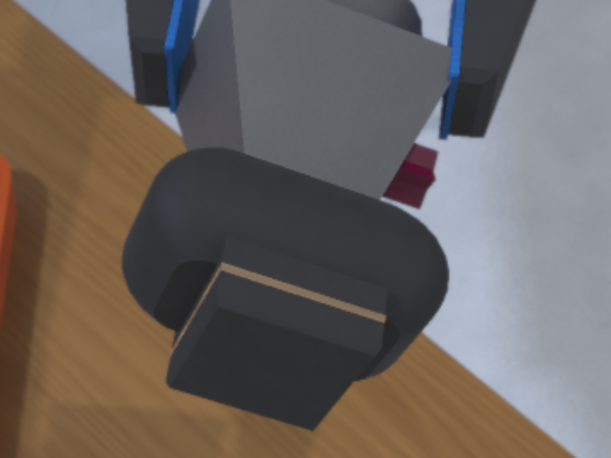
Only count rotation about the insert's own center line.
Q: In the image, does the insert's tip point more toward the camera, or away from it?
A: Toward
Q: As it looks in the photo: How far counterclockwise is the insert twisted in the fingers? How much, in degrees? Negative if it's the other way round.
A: -19
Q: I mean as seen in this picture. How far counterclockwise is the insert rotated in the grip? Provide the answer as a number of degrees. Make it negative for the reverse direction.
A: -19
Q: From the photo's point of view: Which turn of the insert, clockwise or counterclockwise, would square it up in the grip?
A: Counterclockwise
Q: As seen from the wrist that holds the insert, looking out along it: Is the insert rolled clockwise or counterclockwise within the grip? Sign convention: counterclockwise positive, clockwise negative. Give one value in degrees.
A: +19
